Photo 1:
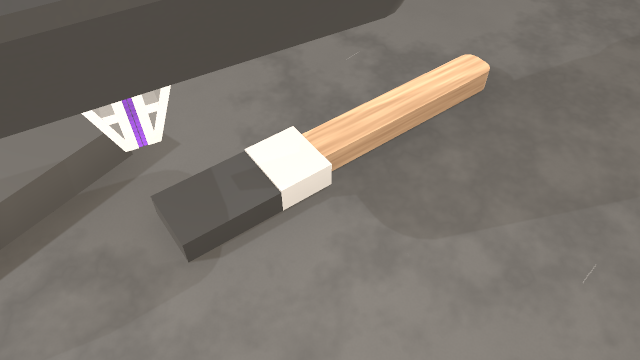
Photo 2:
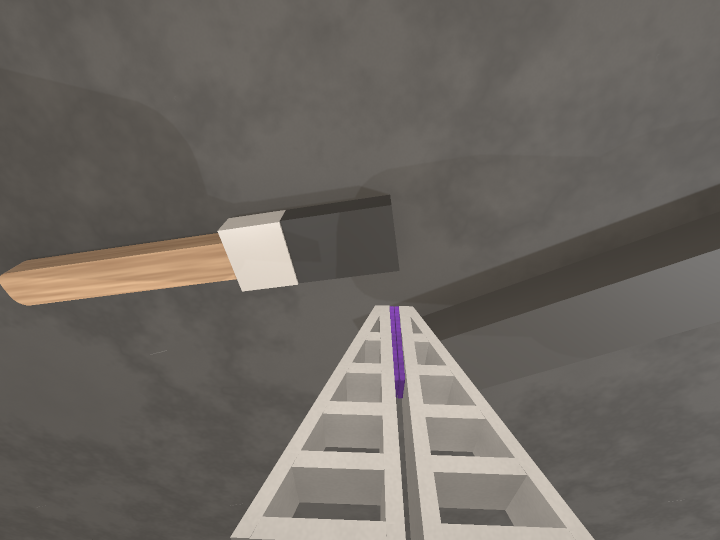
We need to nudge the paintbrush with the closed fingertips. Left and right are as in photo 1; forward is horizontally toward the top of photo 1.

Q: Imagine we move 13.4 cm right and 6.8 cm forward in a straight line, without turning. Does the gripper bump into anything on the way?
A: No
